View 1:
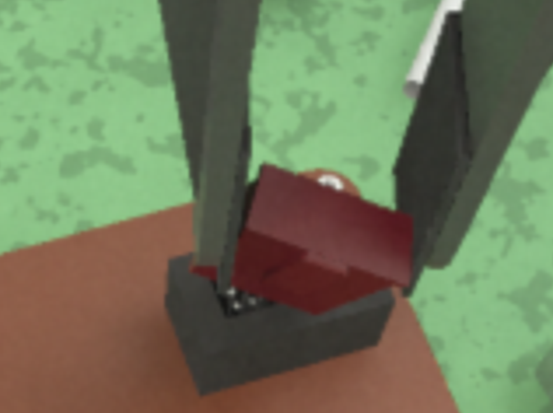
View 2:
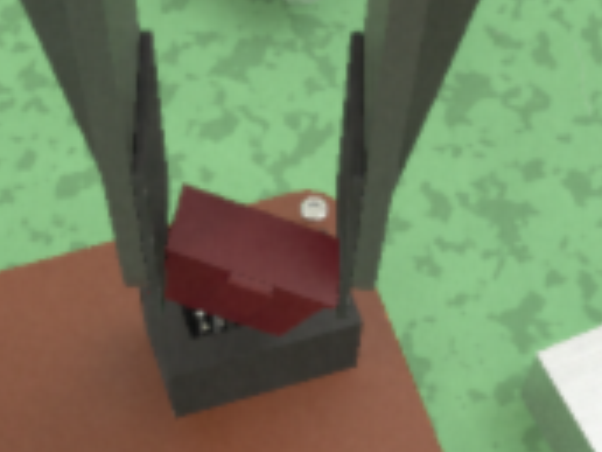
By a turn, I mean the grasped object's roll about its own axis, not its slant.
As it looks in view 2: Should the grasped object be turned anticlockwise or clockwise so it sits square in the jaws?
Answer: Anticlockwise
